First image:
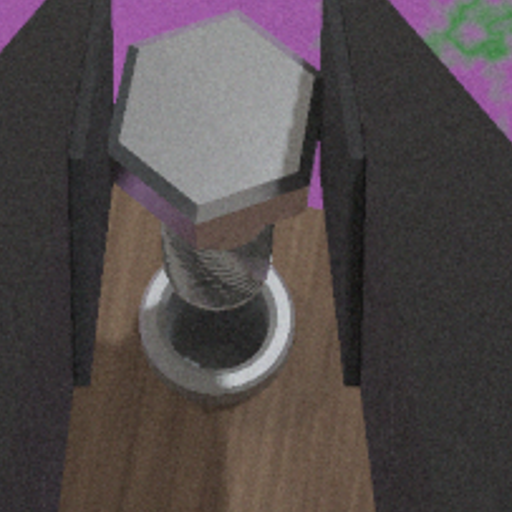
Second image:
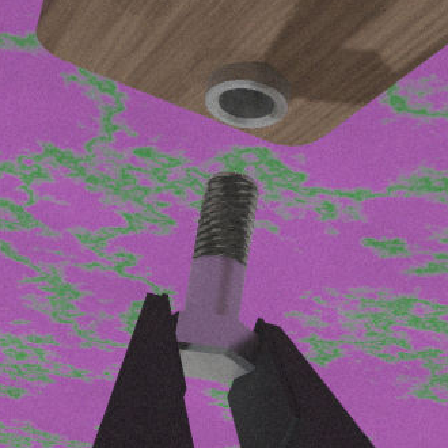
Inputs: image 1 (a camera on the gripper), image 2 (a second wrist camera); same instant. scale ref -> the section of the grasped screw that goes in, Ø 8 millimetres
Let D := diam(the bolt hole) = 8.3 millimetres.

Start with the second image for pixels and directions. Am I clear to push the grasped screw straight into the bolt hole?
Yes. It's lined up and straight, so push it straight in.
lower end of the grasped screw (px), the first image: (217, 260)
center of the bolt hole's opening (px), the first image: (217, 316)
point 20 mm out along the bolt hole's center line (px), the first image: (217, 229)
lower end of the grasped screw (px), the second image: (232, 184)
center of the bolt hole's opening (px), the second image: (245, 106)
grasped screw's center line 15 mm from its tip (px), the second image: (216, 278)
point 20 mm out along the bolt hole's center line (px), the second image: (225, 227)
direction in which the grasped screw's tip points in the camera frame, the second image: [0.19, -0.93, 0.31]
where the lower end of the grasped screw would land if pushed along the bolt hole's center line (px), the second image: (245, 107)
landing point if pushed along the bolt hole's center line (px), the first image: (217, 314)
